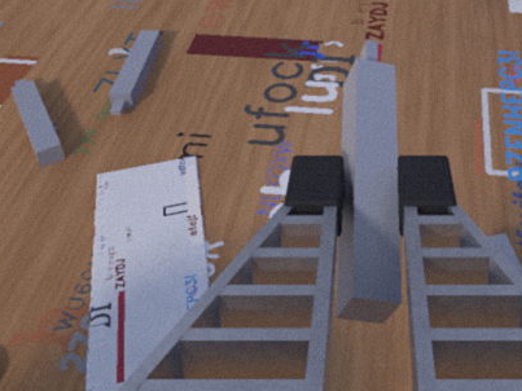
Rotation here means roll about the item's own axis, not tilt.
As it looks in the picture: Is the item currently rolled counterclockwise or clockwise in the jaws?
Clockwise

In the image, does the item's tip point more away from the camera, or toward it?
Away
